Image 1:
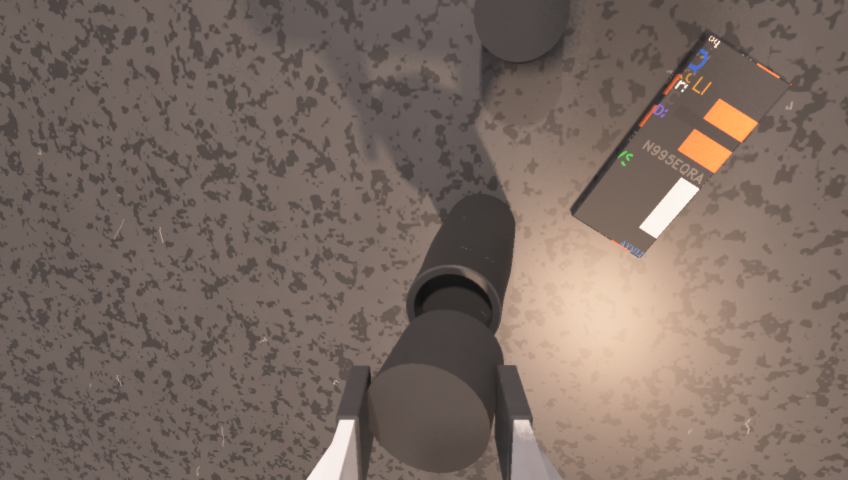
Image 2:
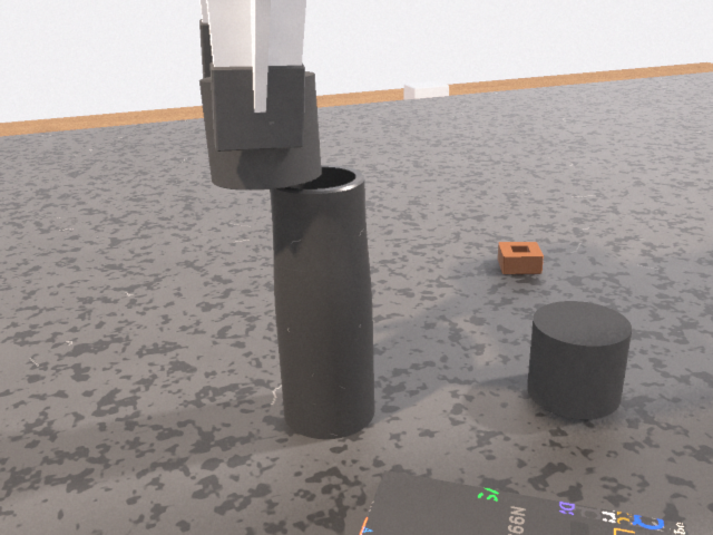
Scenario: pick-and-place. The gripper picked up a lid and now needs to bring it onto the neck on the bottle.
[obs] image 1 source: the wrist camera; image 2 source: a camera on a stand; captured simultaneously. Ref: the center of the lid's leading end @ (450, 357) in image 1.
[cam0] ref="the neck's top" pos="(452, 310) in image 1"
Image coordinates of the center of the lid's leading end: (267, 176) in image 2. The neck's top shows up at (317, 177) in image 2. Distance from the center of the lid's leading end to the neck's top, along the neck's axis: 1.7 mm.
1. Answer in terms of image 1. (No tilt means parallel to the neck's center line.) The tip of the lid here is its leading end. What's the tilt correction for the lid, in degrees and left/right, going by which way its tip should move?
3.3° left
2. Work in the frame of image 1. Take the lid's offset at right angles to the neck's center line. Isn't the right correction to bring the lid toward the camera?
Yes
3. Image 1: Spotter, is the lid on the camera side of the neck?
No
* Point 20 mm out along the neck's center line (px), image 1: (441, 344)
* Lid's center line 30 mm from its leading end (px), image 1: (425, 420)
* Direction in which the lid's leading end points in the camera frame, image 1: [0.27, -0.32, 0.91]
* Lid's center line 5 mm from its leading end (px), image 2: (265, 160)
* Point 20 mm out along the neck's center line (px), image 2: (313, 113)
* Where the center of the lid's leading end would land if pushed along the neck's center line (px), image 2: (267, 182)
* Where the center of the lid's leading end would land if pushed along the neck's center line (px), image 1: (451, 354)
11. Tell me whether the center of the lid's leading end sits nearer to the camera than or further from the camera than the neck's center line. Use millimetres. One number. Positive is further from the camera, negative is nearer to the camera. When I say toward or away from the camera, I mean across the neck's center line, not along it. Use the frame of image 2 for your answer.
-2.0
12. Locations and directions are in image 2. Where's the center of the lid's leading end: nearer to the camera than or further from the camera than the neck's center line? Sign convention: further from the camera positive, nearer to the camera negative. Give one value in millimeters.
-2.0
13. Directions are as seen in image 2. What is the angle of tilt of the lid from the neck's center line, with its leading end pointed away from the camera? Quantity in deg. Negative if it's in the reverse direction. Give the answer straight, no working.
-3.4
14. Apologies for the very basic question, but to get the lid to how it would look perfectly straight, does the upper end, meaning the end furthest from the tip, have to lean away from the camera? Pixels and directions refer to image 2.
No
